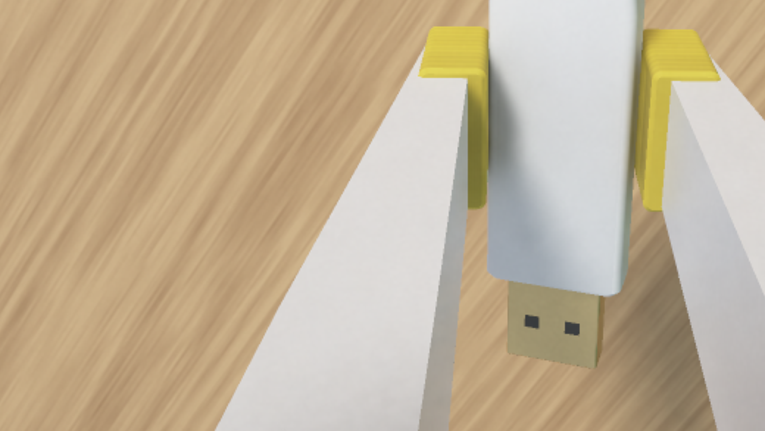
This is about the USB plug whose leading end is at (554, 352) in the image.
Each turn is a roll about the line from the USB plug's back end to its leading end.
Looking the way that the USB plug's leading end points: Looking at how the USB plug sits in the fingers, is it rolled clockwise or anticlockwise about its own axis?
clockwise
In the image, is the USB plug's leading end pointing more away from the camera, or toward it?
away
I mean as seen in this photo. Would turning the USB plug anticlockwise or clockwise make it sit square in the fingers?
anticlockwise
